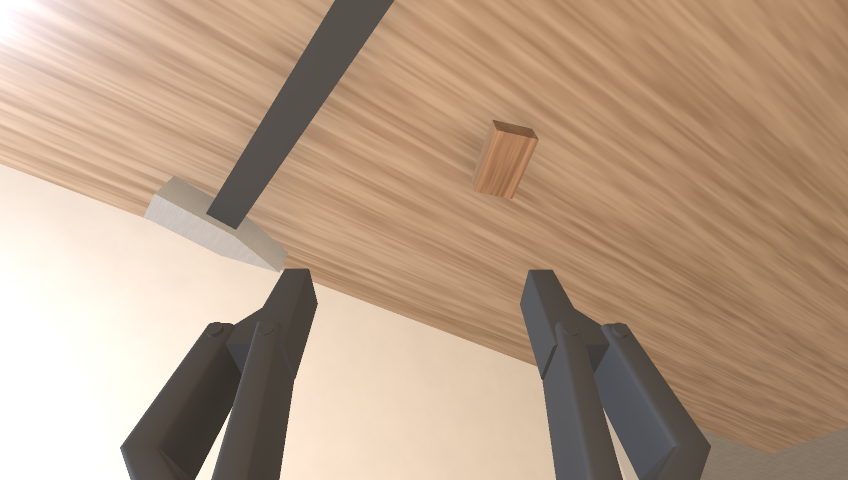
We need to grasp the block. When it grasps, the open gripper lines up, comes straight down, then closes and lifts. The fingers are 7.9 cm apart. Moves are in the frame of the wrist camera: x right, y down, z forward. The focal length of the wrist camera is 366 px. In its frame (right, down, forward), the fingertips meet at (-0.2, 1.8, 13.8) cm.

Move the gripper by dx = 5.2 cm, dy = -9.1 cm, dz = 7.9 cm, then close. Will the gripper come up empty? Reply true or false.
true

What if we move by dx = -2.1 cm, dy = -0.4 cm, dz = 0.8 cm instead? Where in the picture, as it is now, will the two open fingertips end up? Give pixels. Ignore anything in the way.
(267, 274) and (466, 275)

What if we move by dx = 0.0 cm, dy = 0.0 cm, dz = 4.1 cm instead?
(338, 276) and (501, 277)
